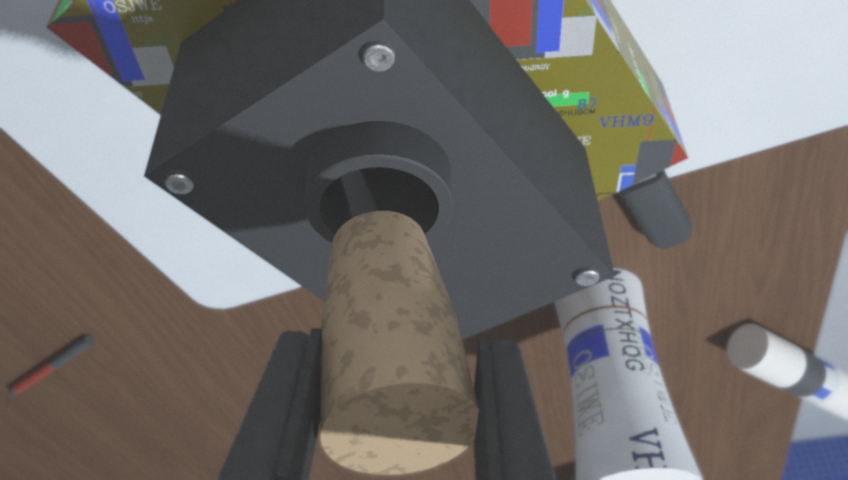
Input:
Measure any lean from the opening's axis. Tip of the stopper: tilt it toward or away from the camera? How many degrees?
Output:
Toward, 6°

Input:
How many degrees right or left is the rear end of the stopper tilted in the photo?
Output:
5° right.
